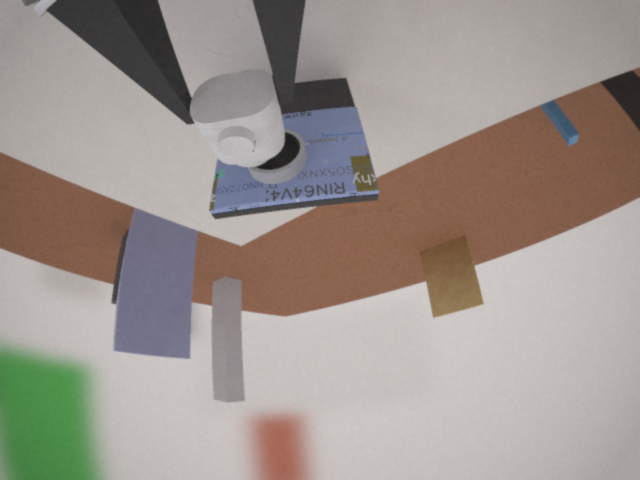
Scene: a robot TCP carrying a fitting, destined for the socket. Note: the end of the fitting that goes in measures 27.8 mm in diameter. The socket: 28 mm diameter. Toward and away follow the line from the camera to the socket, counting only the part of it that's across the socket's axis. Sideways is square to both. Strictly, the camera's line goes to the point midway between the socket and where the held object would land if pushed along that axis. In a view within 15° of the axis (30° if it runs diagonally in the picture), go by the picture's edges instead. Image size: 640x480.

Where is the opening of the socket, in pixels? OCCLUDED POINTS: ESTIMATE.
(273, 149)
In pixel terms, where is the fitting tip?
(252, 147)
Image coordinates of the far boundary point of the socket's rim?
(267, 134)
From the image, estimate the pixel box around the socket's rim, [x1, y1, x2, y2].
[249, 132, 299, 169]
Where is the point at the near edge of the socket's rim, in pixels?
(280, 167)
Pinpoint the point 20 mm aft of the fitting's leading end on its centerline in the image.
(243, 125)
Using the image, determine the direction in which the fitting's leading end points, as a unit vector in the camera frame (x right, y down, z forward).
[0.00, 0.24, 0.97]
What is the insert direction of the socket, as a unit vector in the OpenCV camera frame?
[0.07, 0.42, 0.90]
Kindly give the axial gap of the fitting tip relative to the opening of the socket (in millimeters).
3.7
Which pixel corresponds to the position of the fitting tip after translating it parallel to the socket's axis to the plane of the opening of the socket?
(254, 152)
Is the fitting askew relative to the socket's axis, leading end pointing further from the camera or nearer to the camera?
Further
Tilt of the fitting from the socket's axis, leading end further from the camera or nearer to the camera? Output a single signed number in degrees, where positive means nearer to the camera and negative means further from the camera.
-12
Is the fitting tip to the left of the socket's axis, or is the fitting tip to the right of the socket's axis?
Left
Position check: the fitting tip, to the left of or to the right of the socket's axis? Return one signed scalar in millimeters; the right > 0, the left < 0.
-10.4
